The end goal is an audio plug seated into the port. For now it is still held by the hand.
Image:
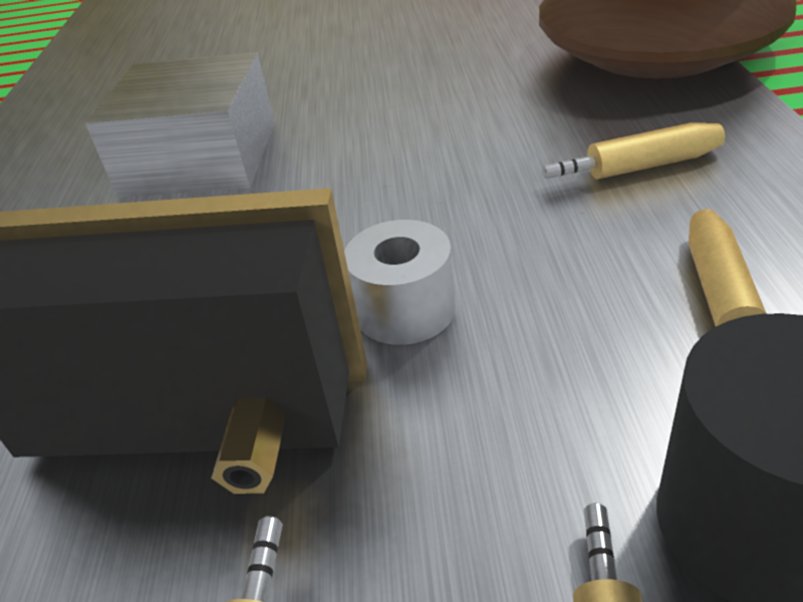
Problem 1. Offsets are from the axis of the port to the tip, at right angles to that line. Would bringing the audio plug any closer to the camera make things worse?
Yes
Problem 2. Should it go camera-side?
No.
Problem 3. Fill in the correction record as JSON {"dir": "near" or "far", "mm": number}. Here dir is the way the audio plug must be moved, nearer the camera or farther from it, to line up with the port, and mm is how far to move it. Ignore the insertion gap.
{"dir": "far", "mm": 1.7}
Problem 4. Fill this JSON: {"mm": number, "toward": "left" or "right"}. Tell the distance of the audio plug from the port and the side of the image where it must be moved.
{"mm": 5.8, "toward": "left"}
